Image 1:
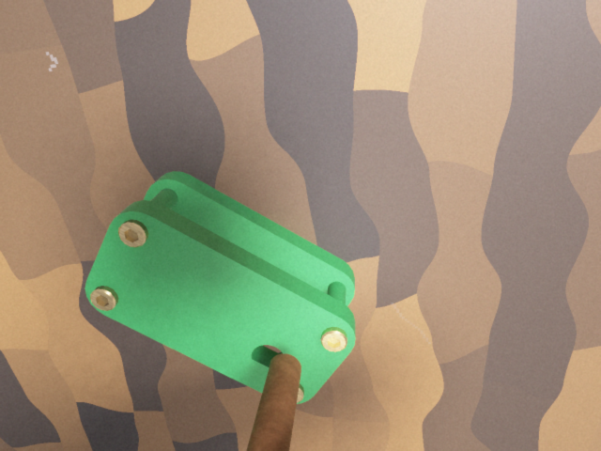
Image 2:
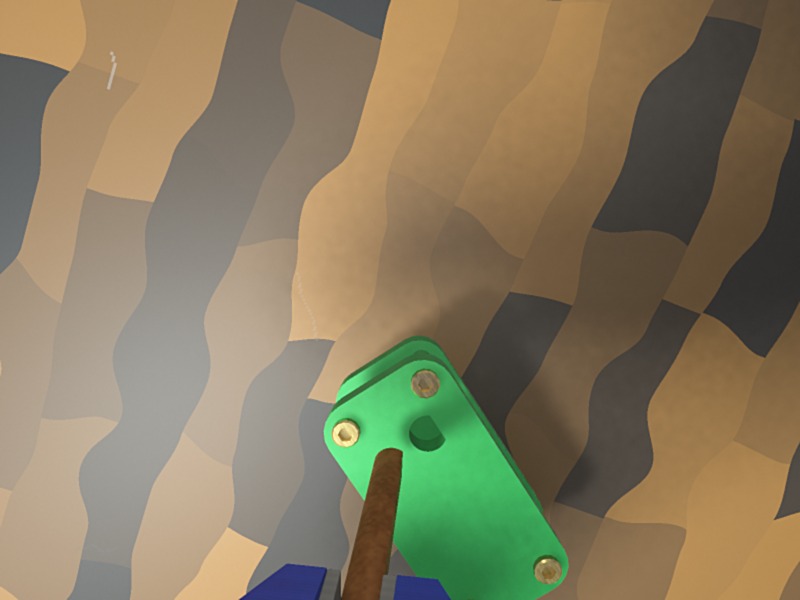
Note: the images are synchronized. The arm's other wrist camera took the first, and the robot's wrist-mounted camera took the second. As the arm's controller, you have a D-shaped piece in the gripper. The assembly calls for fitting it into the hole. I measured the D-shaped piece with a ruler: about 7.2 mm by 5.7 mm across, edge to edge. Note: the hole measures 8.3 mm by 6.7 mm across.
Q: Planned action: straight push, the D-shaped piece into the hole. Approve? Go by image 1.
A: Not yet. Tilt the D-shaped piece's back end 9.7 degrees away from the viewer, pivoting on its tip. Twist it 35.4 degrees anticlockwise, as seen from its back end. Shift the D-shaped piece 4.4 mm to the left and 6.6 mm away from the viewer. Then slide it straight in.
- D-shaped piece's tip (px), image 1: (285,367)
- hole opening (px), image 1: (267,358)
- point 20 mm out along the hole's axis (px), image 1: (251,426)
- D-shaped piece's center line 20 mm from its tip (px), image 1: (271,432)
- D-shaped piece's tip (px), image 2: (392,463)
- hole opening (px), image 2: (427,433)
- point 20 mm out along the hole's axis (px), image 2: (433,478)
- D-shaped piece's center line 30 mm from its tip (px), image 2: (369,586)
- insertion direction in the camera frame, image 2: [0.00, -0.13, 0.99]
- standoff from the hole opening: 8.9 mm
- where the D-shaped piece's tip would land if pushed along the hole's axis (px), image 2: (393,444)
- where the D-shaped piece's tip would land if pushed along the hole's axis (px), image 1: (290,341)
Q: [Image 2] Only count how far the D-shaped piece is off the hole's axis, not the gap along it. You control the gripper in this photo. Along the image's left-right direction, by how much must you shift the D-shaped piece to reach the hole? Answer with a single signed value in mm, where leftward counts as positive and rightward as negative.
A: -7.7 mm
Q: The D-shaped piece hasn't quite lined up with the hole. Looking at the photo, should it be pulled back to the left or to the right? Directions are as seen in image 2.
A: It should be pulled back to the right.
